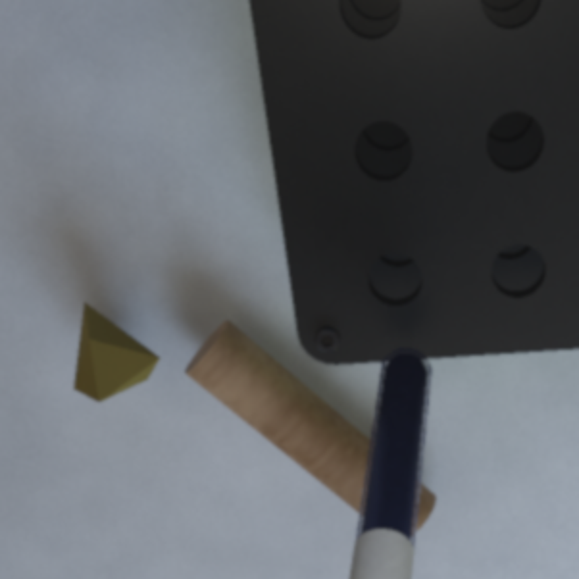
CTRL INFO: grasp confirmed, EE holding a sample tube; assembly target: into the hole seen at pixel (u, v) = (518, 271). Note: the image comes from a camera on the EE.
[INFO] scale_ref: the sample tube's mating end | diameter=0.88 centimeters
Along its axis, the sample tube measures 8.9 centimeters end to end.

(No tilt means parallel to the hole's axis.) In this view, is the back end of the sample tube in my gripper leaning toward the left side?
Yes
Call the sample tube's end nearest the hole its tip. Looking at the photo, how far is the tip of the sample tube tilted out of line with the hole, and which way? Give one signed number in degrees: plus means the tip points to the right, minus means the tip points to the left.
5°
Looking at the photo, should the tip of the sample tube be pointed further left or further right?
It should be pointed further left.
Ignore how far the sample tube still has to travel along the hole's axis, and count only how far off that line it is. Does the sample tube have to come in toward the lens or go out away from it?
in
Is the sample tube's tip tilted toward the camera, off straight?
Yes.
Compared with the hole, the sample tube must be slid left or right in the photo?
Right
